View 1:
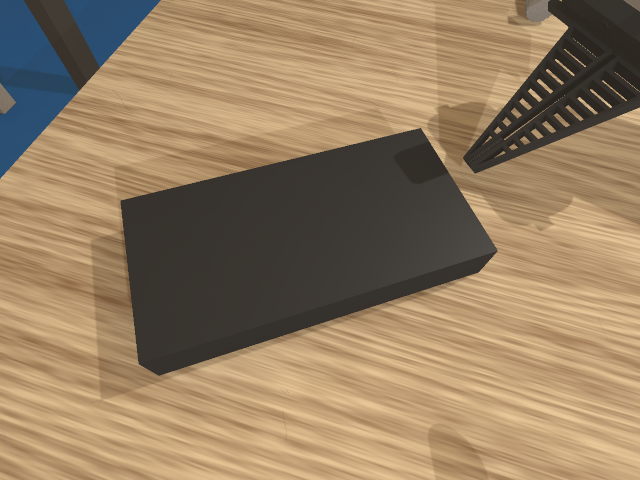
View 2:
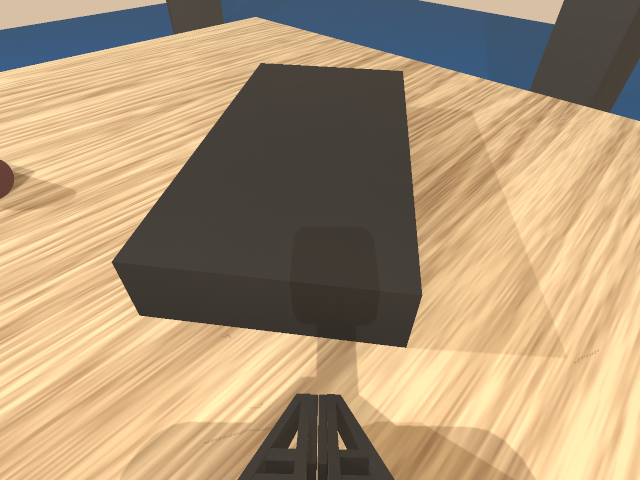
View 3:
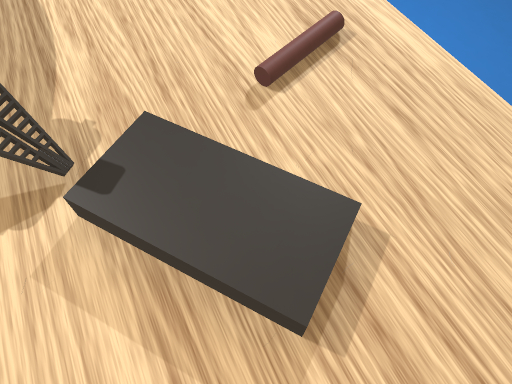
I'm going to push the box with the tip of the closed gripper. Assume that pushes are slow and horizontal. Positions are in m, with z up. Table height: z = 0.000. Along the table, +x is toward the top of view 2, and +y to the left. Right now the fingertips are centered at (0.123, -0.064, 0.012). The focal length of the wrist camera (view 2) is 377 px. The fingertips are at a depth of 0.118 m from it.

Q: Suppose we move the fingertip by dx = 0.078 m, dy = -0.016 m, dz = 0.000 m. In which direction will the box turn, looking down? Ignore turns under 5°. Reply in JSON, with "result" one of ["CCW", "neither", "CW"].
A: {"result": "CCW"}
